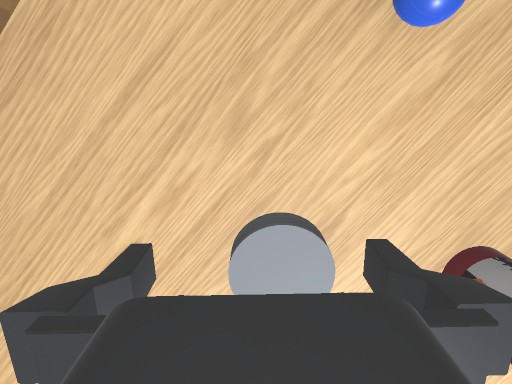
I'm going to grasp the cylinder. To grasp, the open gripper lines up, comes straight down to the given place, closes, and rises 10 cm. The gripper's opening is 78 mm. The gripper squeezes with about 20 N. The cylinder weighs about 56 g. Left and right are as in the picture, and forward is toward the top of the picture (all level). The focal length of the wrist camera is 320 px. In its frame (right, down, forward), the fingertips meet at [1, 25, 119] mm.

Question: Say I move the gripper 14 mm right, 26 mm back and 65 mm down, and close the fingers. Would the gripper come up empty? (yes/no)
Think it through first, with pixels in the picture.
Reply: Open fingertips: [214, 247] and [347, 245]
Their height above the table: 13 mm
Way in: clear.
The fingers overlap it by 7 mm from their tips.
Width at the pads: 60 mm
Once gripped, the pads press on it about 10° from head-on.
Weight: about 56 g
Center of mass: [280, 265], 14 mm horizontally from the middle of where it's gripped
The pads can hold that.
Answer: no
